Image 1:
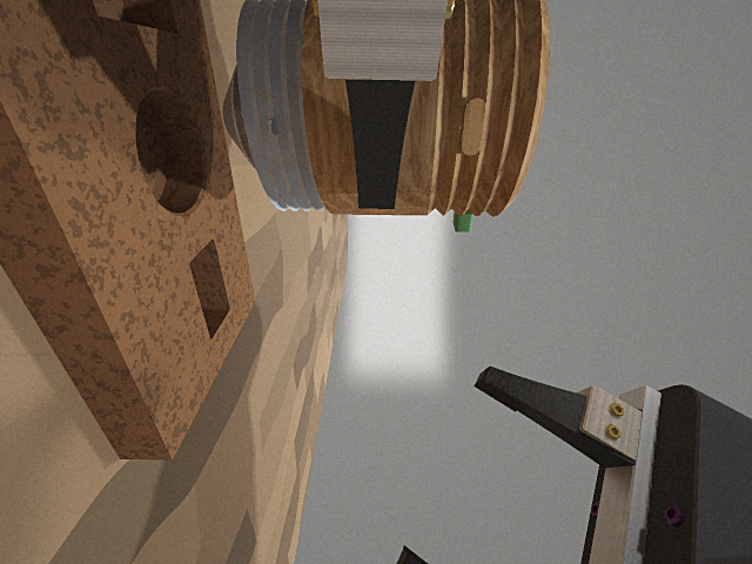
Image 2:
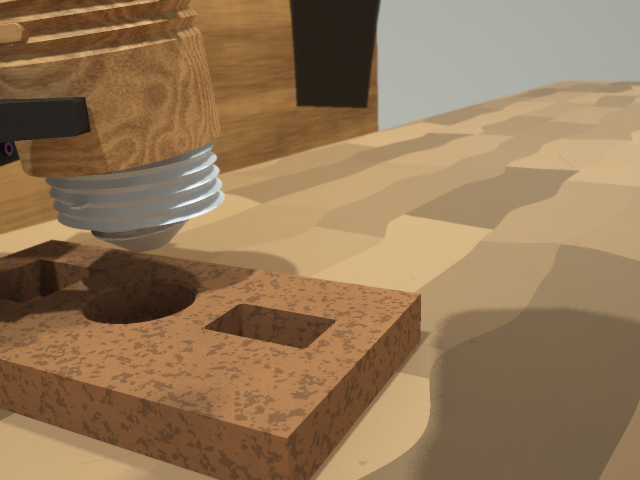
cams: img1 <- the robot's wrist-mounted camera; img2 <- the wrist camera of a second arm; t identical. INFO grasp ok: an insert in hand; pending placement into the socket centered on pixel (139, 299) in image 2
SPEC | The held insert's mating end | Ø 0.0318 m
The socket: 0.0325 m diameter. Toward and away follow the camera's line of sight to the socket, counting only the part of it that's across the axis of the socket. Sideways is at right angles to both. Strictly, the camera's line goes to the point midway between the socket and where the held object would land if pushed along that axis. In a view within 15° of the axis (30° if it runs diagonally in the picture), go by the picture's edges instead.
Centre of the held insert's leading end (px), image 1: (234, 118)
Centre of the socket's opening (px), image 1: (177, 155)
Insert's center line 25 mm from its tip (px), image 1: (312, 117)
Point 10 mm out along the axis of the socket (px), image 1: (213, 156)
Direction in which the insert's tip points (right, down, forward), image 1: [-0.99, -0.03, 0.12]
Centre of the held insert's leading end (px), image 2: (149, 243)
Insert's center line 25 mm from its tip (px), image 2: (130, 168)
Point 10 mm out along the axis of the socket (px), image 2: (135, 268)
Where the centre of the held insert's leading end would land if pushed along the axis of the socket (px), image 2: (154, 278)
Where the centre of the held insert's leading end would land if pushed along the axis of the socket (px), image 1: (196, 117)

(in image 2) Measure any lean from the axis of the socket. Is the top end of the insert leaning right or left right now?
Left

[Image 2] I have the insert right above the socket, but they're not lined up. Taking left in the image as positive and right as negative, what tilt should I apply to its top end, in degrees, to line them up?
-7°

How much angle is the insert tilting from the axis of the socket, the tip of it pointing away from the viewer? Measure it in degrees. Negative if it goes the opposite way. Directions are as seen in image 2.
3

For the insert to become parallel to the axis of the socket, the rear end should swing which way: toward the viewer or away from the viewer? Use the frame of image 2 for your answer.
Away

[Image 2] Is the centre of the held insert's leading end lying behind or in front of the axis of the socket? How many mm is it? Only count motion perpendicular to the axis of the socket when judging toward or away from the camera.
Behind, 17 mm

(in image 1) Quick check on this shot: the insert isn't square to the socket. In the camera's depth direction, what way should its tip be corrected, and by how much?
Toward the camera, 7°

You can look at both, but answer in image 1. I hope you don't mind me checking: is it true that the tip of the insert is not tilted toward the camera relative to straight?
Yes

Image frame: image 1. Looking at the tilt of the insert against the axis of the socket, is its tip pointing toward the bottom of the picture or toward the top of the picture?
Down
